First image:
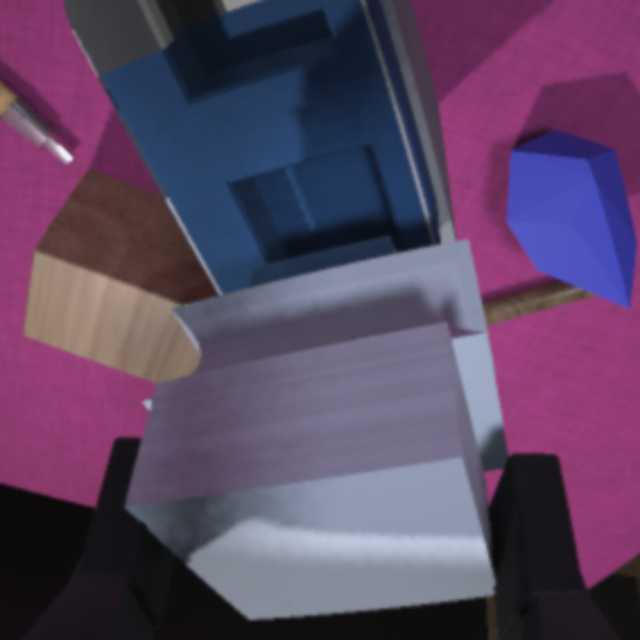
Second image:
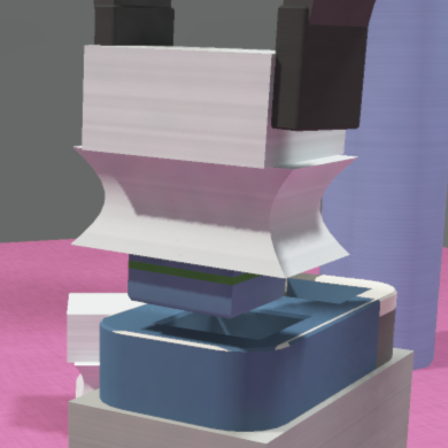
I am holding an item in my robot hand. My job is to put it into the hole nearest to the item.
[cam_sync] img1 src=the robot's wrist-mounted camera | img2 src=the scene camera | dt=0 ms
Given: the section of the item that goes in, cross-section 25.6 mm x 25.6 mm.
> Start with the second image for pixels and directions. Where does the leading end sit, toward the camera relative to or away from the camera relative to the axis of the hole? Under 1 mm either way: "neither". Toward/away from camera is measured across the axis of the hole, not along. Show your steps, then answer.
The second image: leading end at [206, 299], hole at [233, 319]
The first image: leading end at [341, 300], hole at [321, 223]
Let g be the gap along the axis, d the offset away from the second image's camera, and s the offset to the right in the second image
s ≈ -6.1 mm
In the second image it looks 4.3 mm out along the axis: 0.97 g + 0.23 d = 4.3
In the first image it looks 6.0 mm across the axis (right is positive): -0.81 d + 0.59 s = 6.0
Solving: g = 7.2 mm, d = -11.9 mm
Answer: toward

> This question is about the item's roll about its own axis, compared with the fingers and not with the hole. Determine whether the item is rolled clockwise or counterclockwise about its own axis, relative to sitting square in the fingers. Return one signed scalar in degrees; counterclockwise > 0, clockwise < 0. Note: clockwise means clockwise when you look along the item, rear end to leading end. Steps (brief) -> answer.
Across its leading end, its midline runs from [160, 291] to [256, 308]
Square in the fingers, that would run from [171, 288] to [244, 311]
So it's rolled about 19° counterclockwise
Answer: 19

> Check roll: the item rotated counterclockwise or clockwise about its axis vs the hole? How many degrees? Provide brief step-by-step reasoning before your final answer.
Across its leading end, its midline runs from [160, 291] to [256, 308]
Matched to the hole, that would run from [160, 291] to [256, 308]
So it's rolled about 0°
Answer: 0°

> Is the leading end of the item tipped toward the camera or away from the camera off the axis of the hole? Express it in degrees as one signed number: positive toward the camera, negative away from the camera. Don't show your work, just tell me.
-1

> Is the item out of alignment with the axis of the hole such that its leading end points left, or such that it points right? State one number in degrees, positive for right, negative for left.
-2

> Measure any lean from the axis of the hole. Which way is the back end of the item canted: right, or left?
It's canted right.
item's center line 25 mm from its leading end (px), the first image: [336, 400]
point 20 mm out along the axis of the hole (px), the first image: [311, 292]
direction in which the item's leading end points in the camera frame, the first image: [0.01, -0.77, 0.63]
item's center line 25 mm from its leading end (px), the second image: [213, 187]
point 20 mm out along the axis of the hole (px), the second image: [236, 234]
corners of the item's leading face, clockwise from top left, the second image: [131, 300], [187, 282], [280, 298], [229, 318]
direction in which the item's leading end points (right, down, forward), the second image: [-0.03, 0.96, 0.27]
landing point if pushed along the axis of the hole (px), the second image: [206, 331]
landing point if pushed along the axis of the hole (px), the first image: [344, 276]
